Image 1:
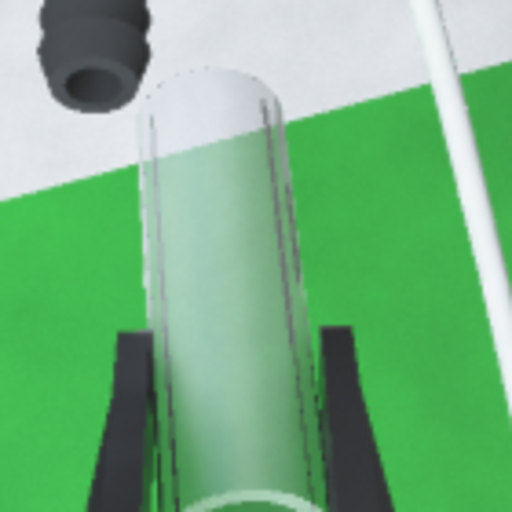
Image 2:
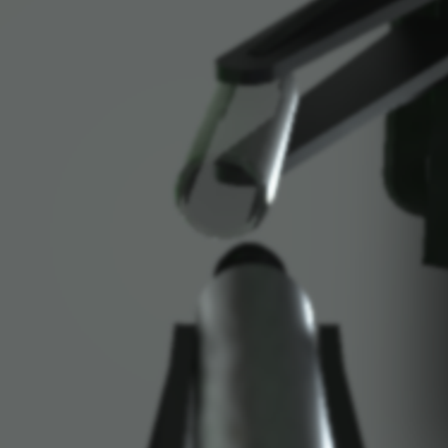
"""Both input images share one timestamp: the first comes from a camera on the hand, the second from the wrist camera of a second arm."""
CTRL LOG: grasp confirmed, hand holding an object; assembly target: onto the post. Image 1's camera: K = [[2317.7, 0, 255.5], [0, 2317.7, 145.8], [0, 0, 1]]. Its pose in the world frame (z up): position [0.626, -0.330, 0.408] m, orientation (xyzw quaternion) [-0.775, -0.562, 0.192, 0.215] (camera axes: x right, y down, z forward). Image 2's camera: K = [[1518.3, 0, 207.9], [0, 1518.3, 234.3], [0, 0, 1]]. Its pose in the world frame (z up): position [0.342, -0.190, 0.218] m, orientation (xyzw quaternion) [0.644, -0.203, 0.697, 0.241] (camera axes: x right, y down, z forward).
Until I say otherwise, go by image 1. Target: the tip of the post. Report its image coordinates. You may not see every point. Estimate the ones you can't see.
[93, 86]

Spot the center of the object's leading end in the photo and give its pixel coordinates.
[209, 119]

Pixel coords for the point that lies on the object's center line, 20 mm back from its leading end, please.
[224, 286]

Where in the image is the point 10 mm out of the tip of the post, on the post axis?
[91, 177]

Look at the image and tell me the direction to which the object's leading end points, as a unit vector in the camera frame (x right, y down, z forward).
[-0.08, -0.70, 0.71]

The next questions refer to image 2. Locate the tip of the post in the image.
[249, 268]

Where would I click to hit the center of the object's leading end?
[221, 196]

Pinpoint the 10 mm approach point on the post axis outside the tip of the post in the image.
[247, 241]

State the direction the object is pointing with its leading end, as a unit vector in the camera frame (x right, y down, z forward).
[-0.14, 0.40, -0.90]

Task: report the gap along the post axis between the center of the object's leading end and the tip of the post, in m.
0.0011

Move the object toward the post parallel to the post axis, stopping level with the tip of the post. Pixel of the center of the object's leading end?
[222, 199]

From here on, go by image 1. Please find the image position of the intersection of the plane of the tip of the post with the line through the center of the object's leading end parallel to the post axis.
[209, 110]

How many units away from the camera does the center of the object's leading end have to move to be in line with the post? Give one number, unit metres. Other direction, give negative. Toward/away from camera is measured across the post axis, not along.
-0.0034

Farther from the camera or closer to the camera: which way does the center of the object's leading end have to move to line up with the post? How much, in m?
0.0034 m closer

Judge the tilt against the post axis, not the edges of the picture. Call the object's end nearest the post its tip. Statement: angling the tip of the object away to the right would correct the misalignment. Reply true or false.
true

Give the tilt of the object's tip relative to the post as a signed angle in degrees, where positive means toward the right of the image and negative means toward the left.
-3°

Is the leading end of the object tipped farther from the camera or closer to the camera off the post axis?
farther

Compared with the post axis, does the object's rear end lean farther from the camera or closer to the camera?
closer
